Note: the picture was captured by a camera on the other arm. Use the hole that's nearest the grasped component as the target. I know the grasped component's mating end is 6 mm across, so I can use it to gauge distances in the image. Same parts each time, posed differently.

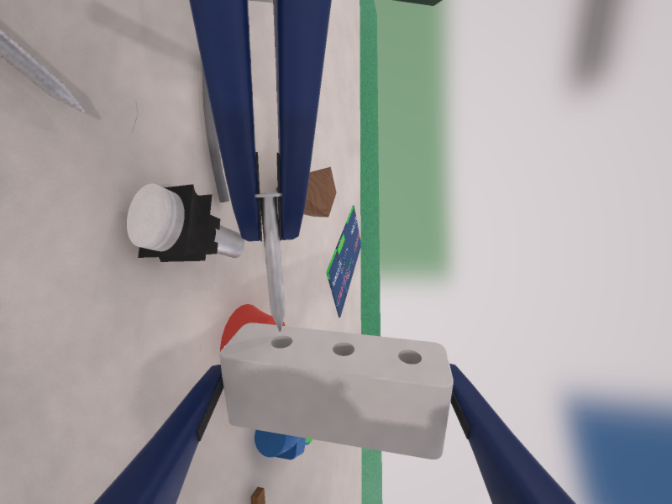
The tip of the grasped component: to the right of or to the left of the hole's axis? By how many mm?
Left, 0.5 mm
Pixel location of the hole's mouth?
(281, 341)
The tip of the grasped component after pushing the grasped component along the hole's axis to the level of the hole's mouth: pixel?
(280, 335)

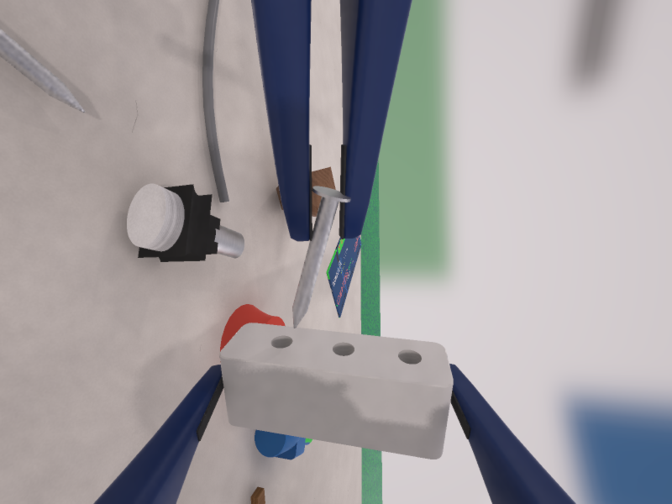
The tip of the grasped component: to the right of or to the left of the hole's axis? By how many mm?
Right, 5.3 mm
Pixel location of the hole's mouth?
(281, 341)
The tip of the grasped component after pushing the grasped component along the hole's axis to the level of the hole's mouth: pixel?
(295, 340)

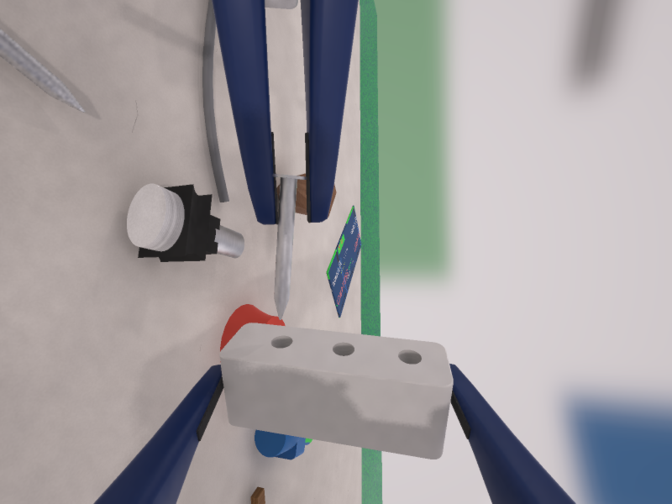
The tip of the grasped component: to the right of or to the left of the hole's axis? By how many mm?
Left, 0.1 mm
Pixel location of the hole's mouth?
(281, 341)
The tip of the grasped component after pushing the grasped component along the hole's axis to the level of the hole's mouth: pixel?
(281, 338)

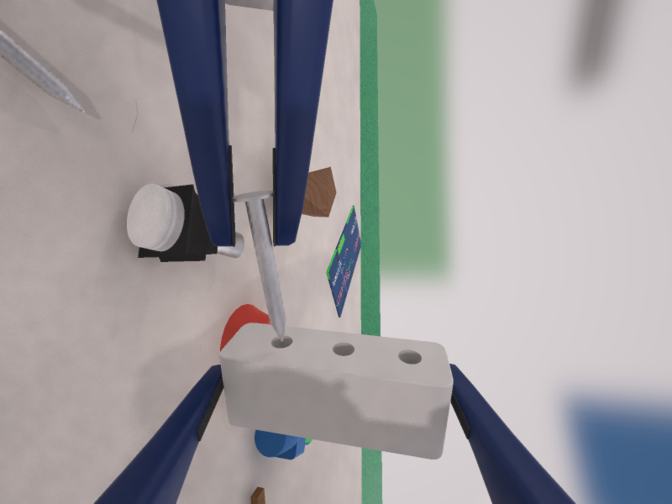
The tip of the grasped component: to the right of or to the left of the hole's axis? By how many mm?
Right, 0.2 mm
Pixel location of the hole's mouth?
(281, 341)
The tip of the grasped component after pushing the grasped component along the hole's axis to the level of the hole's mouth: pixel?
(282, 349)

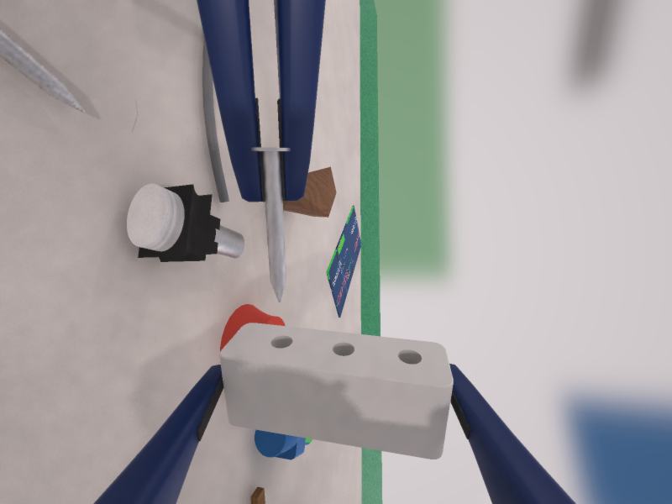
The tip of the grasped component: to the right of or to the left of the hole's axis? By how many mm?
0.0 mm
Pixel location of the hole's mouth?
(281, 341)
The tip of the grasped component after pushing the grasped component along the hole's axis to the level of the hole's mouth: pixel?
(281, 341)
